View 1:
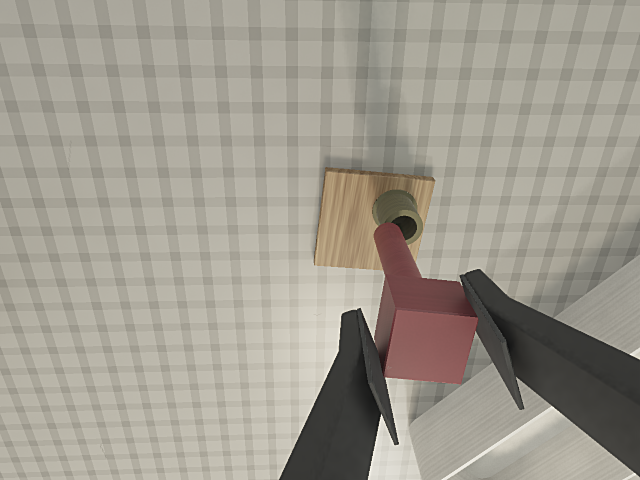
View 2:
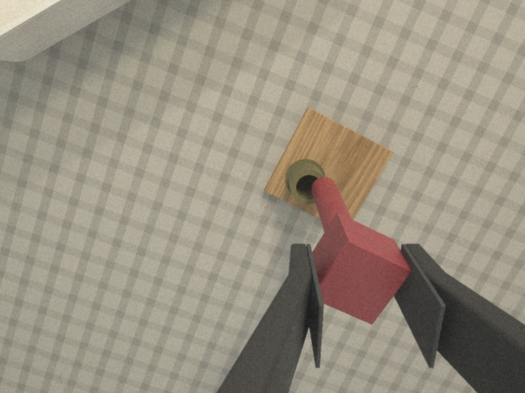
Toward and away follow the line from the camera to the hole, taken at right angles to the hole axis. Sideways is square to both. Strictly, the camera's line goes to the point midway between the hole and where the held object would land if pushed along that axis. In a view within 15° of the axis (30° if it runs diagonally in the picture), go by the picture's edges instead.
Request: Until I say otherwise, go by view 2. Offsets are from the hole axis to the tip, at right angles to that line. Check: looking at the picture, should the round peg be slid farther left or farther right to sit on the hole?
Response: Farther left
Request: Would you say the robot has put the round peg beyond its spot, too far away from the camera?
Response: Yes
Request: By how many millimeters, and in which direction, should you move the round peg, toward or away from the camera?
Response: 3.8 mm toward the camera
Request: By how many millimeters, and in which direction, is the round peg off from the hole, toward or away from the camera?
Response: 3.8 mm away from the camera
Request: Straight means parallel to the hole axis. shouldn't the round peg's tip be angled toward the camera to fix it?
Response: no
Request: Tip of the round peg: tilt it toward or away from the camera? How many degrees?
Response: Away, 6°
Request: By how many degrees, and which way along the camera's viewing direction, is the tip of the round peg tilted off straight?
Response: 6° toward the camera
